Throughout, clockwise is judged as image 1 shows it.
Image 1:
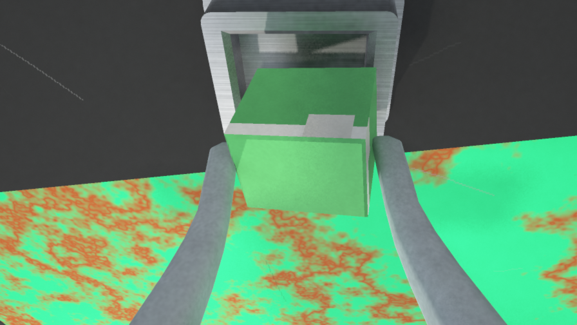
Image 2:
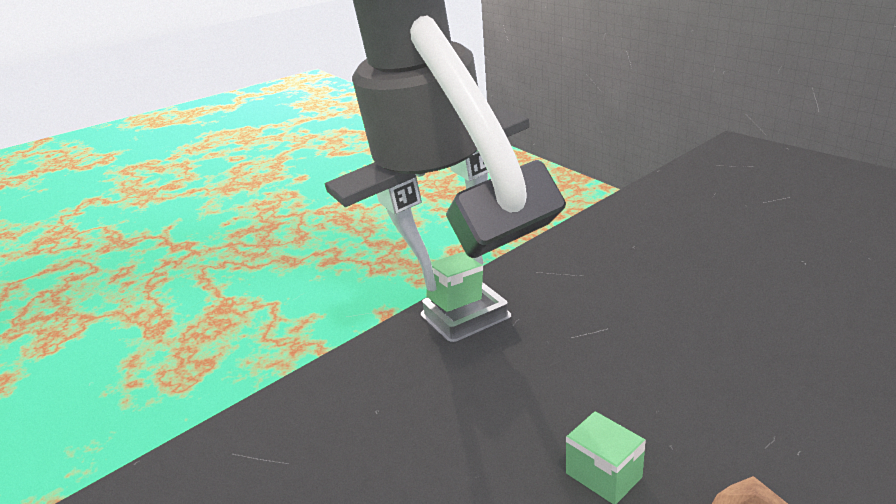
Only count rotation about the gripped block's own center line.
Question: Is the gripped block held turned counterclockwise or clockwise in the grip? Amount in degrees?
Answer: counterclockwise, 5 degrees
